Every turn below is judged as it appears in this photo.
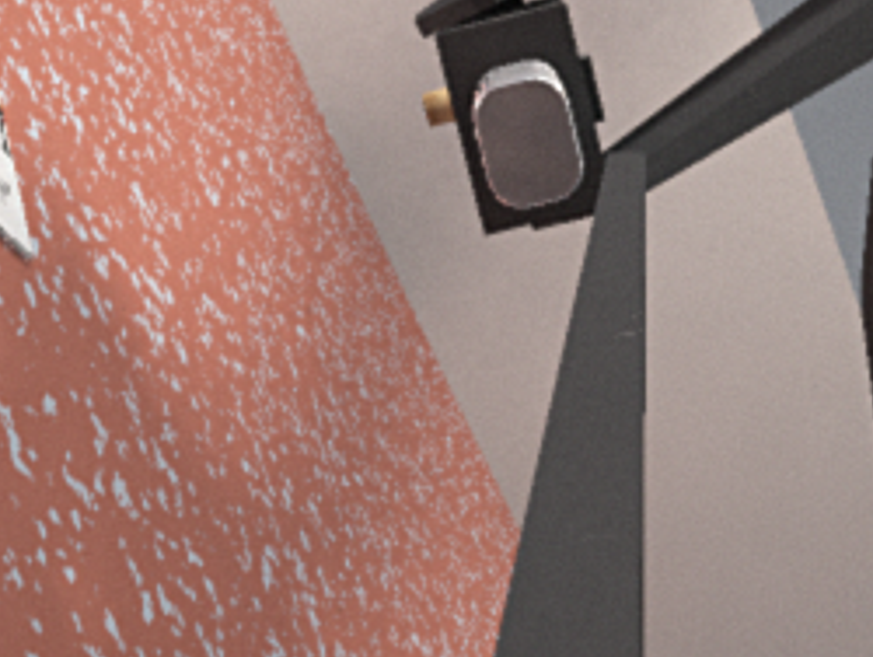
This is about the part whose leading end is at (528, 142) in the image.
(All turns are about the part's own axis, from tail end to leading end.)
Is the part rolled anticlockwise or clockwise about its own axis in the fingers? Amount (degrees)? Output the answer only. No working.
16 degrees clockwise
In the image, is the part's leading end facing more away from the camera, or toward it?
toward
